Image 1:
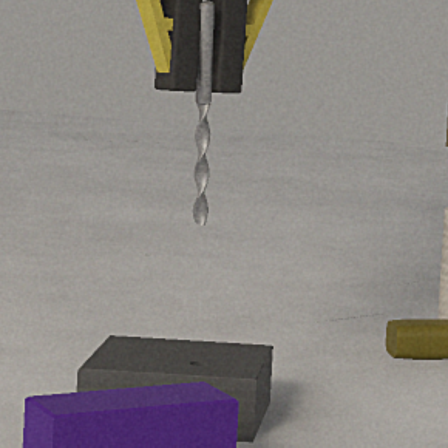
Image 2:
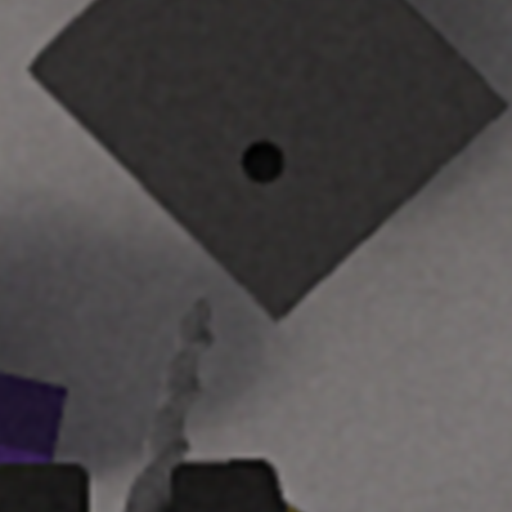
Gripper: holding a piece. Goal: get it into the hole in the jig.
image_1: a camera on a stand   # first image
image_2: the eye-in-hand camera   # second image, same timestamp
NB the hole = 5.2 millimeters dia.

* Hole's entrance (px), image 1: (200, 363)

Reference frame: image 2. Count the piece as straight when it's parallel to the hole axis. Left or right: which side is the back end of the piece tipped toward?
Left

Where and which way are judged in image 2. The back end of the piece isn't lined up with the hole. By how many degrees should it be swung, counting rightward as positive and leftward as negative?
+7°

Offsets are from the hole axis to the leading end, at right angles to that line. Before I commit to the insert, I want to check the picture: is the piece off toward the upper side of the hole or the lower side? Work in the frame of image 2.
It's off toward the lower side in the picture.

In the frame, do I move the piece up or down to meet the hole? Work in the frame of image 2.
up
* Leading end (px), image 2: (201, 316)

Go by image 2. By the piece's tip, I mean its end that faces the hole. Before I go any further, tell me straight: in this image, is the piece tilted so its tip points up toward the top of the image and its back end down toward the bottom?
Yes
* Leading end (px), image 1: (200, 223)
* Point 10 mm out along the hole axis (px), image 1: (202, 322)
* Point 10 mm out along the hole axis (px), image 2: (268, 181)
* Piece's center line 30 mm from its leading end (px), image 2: (154, 494)
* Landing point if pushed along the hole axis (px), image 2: (196, 218)
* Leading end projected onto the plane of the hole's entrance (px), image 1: (191, 373)
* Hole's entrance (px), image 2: (263, 162)
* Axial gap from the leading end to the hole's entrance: 35.9 mm

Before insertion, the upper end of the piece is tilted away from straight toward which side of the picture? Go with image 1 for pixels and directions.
Left

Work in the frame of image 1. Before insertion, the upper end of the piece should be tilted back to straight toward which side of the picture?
Right

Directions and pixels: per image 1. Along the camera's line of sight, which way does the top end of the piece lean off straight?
Toward the camera
